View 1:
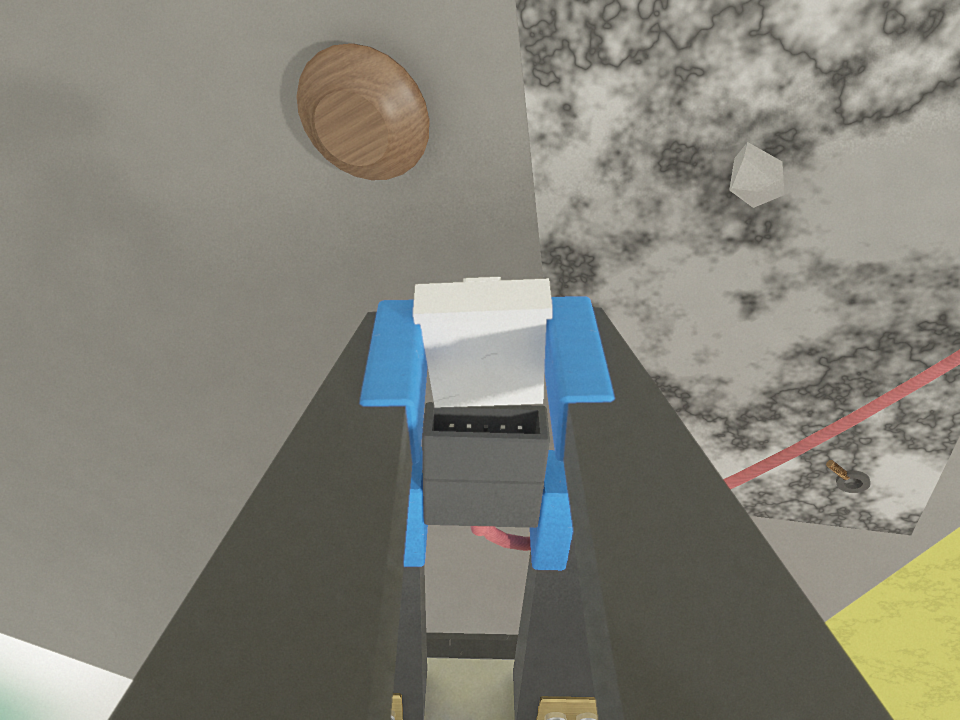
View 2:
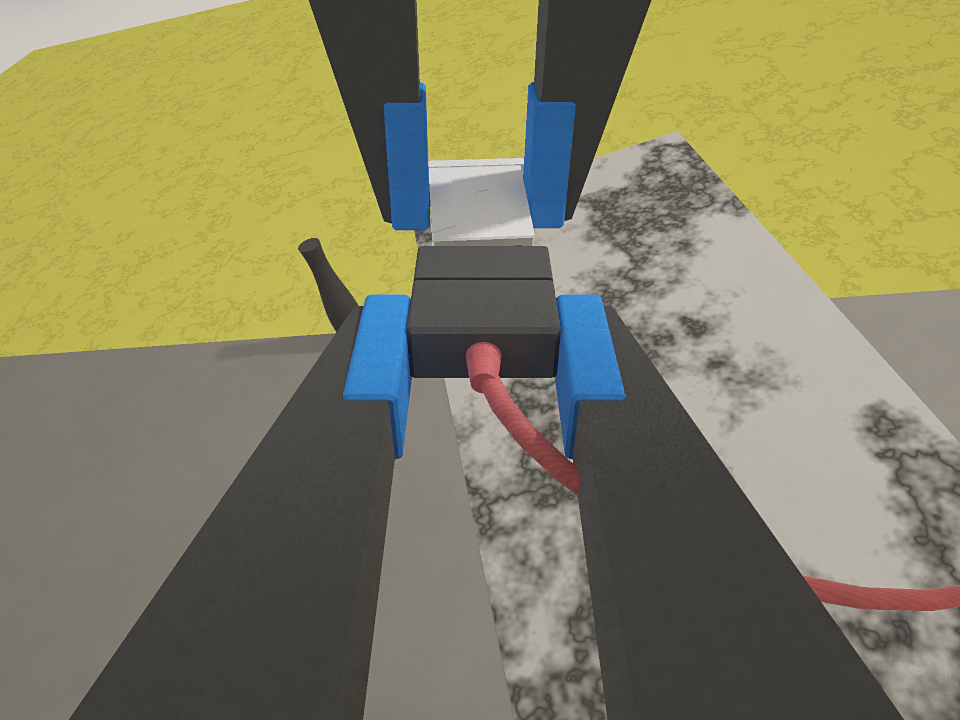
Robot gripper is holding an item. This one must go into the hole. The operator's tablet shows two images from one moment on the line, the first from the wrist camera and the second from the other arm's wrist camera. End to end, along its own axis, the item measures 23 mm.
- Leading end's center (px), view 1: (488, 393)
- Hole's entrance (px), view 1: (486, 420)
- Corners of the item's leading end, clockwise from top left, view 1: (435, 382), (540, 378), (543, 404), (434, 408)
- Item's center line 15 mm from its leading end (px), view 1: (484, 334)
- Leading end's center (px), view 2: (483, 250)
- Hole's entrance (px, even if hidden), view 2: (483, 269)
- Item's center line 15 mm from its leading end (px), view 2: (476, 197)
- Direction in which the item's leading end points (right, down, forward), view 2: [0.08, 0.77, -0.63]
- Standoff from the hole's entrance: 6.4 mm
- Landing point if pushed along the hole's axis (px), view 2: (483, 268)
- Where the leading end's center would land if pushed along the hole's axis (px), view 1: (486, 420)

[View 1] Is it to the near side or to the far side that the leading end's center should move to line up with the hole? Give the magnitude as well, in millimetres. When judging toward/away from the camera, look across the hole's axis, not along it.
0.1 mm to the far side

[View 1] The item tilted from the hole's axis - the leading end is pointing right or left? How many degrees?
4.3° right

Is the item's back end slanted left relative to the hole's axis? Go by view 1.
Yes

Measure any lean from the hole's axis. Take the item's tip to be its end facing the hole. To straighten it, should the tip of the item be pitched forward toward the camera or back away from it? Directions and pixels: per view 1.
The tip should be pitched forward toward the camera.

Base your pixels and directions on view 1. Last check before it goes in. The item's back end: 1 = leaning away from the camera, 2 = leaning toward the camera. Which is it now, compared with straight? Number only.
2

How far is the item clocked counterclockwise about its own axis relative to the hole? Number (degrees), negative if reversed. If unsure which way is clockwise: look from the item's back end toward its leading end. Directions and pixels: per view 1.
0.8
